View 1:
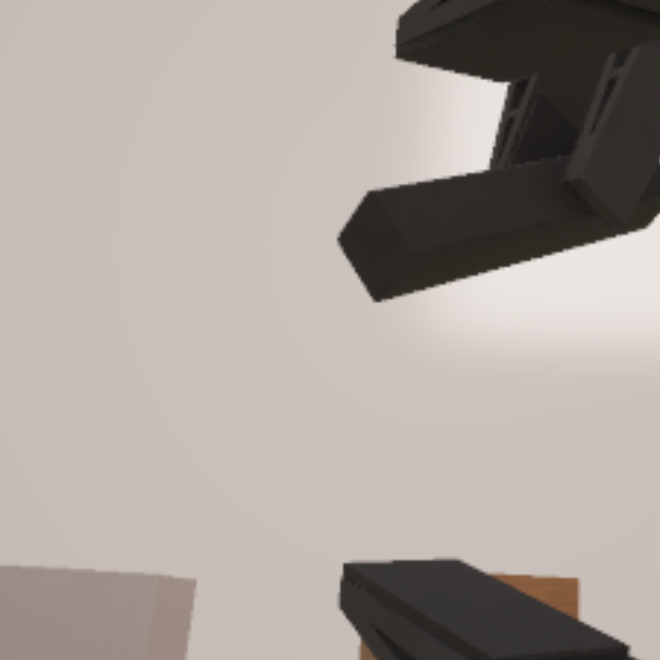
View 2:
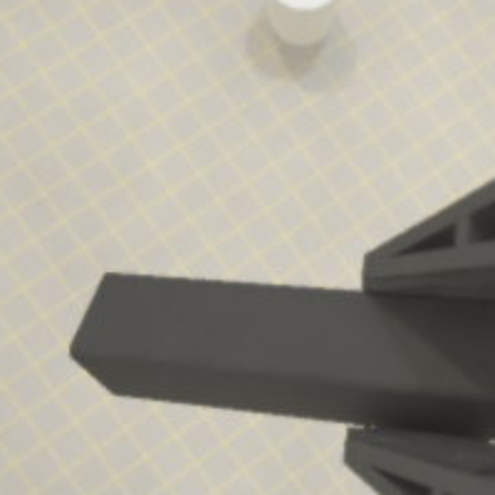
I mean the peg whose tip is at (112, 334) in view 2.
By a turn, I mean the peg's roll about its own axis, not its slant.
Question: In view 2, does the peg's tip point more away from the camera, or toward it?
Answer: away
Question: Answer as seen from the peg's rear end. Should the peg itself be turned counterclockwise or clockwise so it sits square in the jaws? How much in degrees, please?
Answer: counterclockwise, 27 degrees
